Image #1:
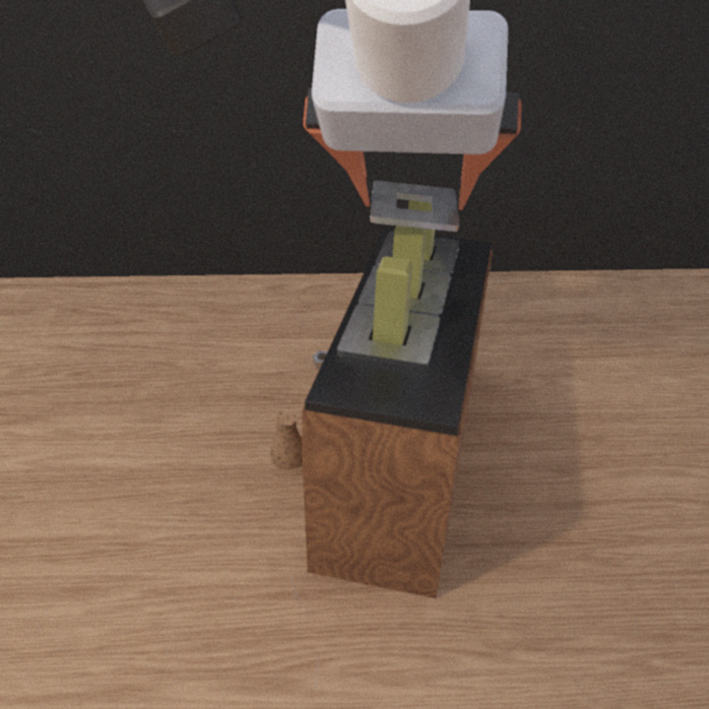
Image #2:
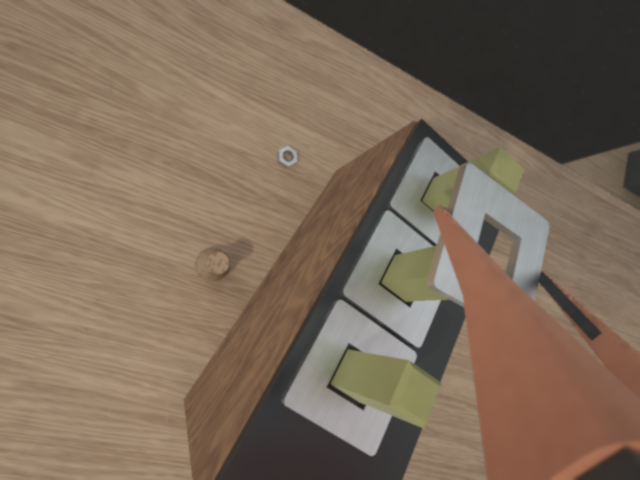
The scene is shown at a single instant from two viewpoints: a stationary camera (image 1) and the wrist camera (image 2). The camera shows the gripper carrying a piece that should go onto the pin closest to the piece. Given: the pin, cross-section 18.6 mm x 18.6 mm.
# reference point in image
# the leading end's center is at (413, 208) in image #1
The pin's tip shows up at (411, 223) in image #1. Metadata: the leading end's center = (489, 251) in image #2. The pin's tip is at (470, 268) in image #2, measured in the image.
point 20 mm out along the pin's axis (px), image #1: (413, 194)
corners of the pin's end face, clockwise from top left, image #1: (402, 217), (424, 220), (420, 229), (398, 226)
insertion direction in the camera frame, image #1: [-0.04, 0.82, 0.57]
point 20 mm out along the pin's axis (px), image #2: (509, 263)
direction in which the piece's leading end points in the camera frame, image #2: [-0.45, 0.12, 0.88]
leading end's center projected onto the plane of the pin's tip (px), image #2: (476, 254)
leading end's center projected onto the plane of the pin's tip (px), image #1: (412, 218)
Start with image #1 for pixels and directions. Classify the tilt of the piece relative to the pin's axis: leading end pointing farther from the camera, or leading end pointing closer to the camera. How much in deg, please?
farther, 1 deg
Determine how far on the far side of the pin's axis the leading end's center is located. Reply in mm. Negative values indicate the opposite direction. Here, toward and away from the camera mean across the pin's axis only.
7.5
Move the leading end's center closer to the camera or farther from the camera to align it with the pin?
closer
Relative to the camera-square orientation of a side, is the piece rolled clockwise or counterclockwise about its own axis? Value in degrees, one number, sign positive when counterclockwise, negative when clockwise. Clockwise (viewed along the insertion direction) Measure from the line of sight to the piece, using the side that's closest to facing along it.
4
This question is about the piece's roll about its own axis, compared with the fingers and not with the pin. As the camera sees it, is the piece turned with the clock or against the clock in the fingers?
against
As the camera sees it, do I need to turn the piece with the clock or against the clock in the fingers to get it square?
with
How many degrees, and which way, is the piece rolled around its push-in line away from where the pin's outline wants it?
10° counterclockwise.
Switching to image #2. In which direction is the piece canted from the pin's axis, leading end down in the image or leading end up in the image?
up
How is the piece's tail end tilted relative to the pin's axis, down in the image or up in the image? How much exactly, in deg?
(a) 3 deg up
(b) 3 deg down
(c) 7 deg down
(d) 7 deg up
b
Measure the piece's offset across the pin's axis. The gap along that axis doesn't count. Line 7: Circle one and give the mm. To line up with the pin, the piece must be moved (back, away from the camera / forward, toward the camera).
Forward, toward the camera, 4.8 mm
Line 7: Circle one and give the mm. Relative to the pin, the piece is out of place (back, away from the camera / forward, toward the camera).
Back, away from the camera, 4.8 mm
